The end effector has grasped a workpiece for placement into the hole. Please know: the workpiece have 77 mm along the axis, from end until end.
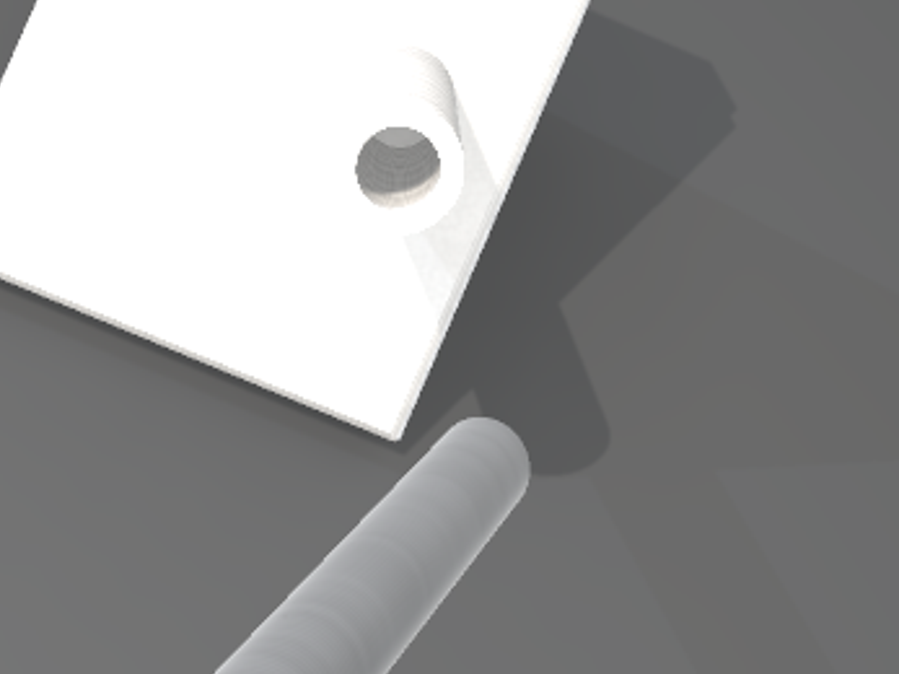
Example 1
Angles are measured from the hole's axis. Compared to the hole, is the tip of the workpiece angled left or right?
Right.
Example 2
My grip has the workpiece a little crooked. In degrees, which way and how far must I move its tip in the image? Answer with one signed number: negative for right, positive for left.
18°
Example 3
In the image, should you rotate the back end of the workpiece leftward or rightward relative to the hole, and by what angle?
Rightward, 18°
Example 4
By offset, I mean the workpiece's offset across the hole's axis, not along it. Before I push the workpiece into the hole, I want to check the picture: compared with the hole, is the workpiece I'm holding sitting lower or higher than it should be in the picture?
lower
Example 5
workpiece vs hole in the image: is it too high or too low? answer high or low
low
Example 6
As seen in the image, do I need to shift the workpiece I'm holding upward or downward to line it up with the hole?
upward
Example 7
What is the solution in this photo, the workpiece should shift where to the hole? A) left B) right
A
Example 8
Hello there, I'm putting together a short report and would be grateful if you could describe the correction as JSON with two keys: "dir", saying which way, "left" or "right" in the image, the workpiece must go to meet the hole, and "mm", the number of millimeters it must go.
{"dir": "left", "mm": 6.5}
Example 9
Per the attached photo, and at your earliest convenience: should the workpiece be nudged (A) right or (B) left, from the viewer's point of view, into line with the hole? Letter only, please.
B
